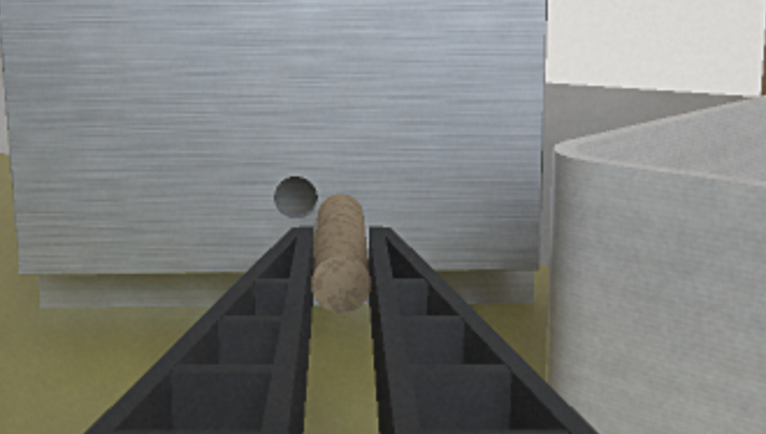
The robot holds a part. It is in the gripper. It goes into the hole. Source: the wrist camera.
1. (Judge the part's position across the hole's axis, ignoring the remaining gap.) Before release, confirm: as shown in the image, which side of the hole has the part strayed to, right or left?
Right
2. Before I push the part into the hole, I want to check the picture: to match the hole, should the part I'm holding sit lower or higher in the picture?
lower
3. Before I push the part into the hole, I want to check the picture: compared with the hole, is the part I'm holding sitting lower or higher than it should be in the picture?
higher
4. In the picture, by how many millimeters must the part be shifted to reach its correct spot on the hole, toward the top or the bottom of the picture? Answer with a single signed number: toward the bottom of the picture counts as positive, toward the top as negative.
+0.7 mm
